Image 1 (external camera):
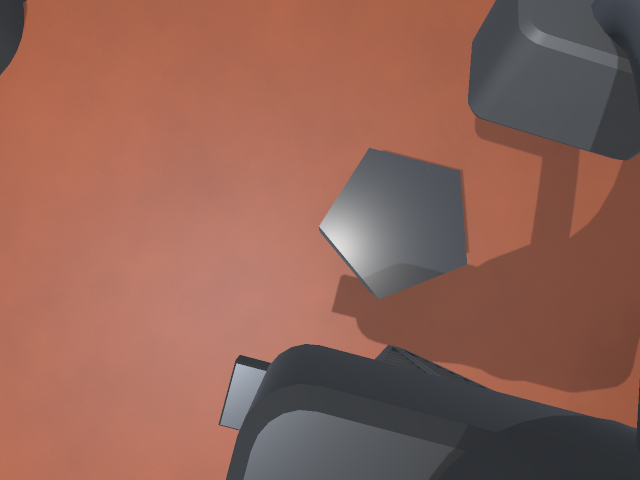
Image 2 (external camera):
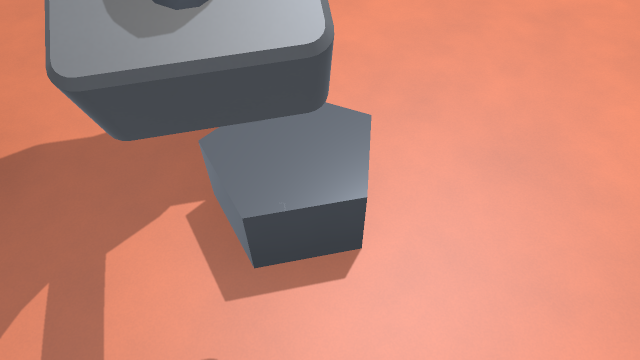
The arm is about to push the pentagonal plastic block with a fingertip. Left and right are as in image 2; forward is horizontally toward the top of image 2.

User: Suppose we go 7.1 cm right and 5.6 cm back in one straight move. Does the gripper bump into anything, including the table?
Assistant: Yes.
